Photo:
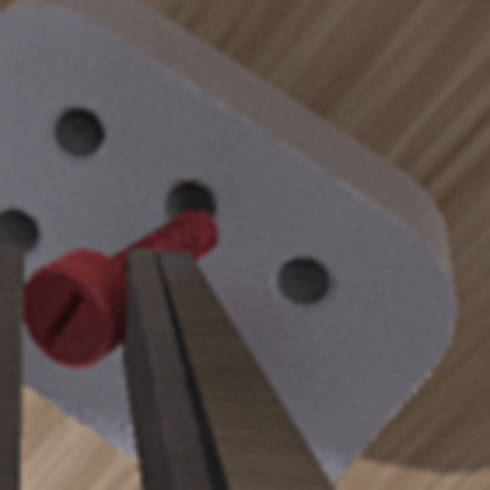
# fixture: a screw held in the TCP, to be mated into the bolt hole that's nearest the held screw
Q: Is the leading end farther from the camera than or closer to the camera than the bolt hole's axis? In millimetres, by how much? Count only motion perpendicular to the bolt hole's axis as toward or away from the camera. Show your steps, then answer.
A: Leading end at [198, 231], bolt hole at [189, 208]
Gap along the axis ≈ 3.7 mm
Pushed straight in, it lands at [203, 218]
Its miss has a component of 3.4 px farther from the camera
Scale that way ≈ 8.77 px/mm
Offset = 3.4 / 8.77 = 0.4 mm
=> 0.4 mm farther
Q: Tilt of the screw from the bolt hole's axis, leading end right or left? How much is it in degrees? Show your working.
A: Leading end at [198, 231]
20 mm back along its center line: [95, 297]
If it were straight, that would be at [165, 315]
The difference has a component of 72.1 px left
At about 11.41 px/mm, that's 72.1 / 11.41 = 6.3 mm
Its tail end leans asin(6.3 / 20) = 18° that way, so its leading end points right
=> 18° right
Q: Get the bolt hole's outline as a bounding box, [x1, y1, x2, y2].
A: [163, 183, 215, 233]
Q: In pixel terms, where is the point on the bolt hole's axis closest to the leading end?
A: [184, 221]
